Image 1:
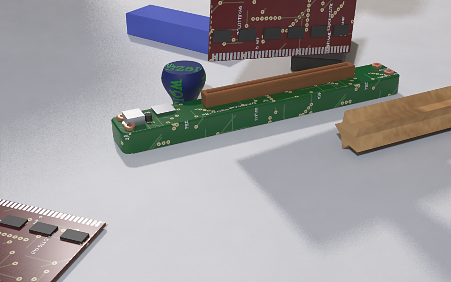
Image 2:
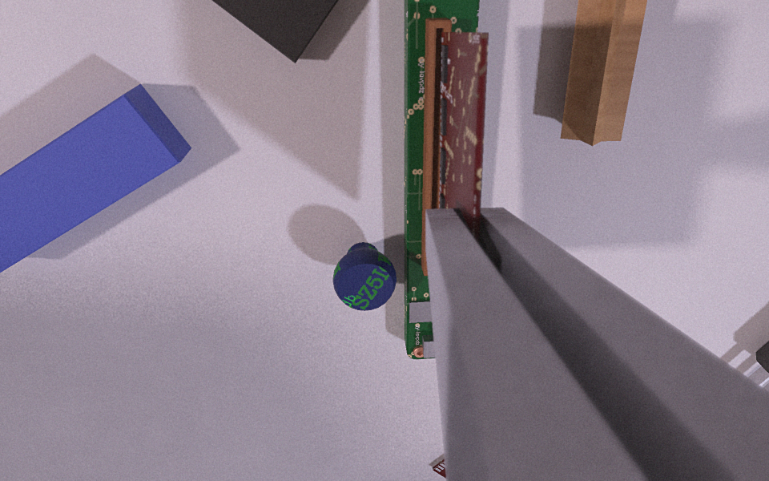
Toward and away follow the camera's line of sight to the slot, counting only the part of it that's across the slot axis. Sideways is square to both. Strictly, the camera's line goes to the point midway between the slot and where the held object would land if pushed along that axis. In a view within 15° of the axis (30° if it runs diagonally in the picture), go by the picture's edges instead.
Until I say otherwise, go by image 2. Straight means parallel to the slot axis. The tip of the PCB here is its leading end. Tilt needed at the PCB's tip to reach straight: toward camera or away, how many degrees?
Toward, 7.4°
